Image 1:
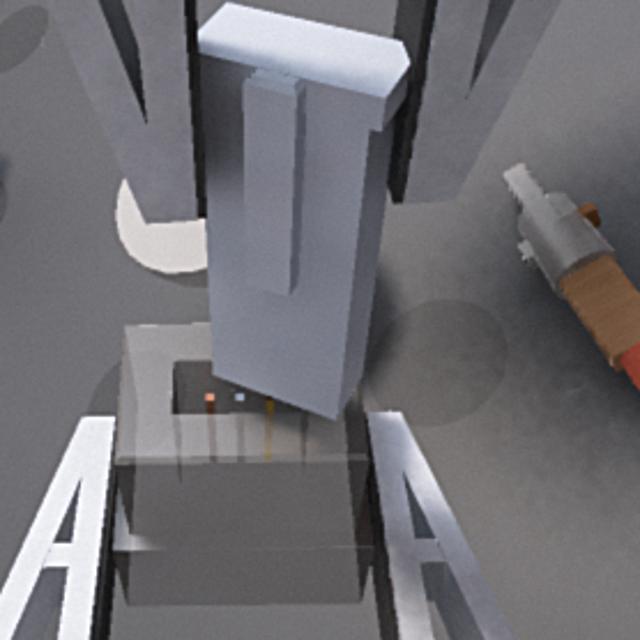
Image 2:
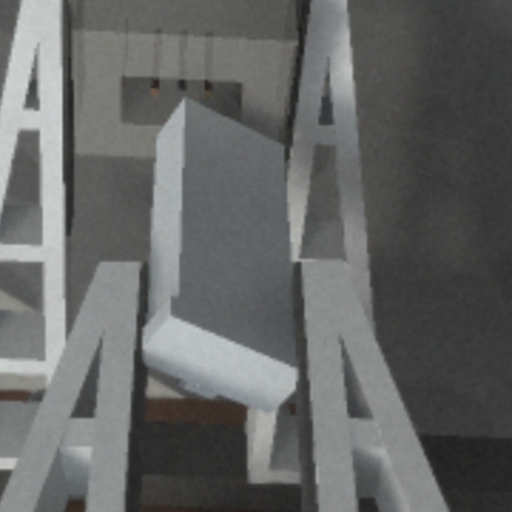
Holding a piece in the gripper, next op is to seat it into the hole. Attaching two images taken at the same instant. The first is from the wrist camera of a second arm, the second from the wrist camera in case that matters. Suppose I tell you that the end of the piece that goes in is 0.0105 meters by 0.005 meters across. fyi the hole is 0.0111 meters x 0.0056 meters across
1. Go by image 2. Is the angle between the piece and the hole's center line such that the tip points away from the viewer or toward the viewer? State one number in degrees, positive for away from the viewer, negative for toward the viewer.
+3

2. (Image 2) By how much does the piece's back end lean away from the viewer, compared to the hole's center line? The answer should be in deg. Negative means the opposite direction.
-3

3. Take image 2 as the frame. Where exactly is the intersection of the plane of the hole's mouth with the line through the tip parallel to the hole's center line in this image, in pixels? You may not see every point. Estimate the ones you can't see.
[220, 118]

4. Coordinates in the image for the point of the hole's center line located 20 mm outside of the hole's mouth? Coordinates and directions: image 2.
[175, 260]

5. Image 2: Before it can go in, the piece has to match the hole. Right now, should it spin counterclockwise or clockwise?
counterclockwise

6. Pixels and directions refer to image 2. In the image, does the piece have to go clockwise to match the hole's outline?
No.

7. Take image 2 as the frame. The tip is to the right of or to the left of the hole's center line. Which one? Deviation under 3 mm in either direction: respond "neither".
right

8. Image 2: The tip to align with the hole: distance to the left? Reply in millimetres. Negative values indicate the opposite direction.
+3.7

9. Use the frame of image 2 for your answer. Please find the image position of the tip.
[220, 138]

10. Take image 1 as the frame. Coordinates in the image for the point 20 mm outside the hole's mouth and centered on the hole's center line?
[236, 197]

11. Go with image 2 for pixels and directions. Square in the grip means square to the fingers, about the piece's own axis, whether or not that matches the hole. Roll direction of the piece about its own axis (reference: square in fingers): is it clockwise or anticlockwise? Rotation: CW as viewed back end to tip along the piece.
clockwise

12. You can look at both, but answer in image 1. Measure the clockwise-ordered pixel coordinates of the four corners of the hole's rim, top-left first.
[173, 360], [305, 358], [309, 412], [171, 414]

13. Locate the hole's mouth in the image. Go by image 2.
[181, 103]

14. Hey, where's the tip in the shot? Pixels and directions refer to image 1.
[287, 378]

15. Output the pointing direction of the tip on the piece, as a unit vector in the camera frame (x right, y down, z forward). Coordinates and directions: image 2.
[0.03, -0.69, 0.73]

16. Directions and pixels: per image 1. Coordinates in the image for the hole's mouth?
[239, 386]

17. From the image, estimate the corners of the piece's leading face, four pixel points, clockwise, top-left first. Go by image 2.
[185, 94], [283, 143], [254, 179], [157, 133]

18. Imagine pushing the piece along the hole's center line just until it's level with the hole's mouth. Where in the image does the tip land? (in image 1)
[286, 400]

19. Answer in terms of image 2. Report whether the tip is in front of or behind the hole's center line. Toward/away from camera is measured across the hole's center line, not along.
behind
